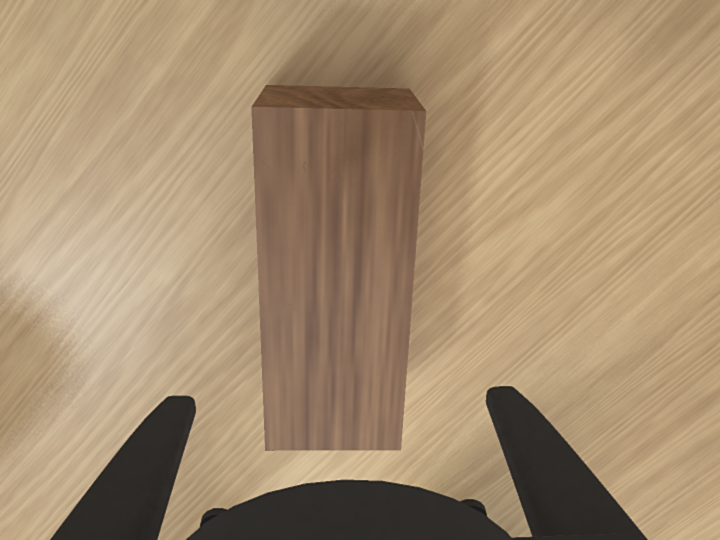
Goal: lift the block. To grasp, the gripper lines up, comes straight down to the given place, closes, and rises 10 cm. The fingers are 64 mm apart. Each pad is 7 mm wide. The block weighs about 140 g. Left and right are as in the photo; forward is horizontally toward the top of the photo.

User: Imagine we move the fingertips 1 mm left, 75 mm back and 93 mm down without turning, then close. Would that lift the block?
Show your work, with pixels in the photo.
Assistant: Open fingertips: [258, 417] and [416, 412]
Their height above the table: 10 mm
Way in: clear.
Between the pads: nothing. They close 5 mm to the side of it.
Answer: No.

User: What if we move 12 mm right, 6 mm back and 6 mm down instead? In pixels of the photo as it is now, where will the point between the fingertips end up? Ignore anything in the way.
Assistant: [391, 406]

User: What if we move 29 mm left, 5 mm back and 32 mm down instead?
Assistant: [231, 346]
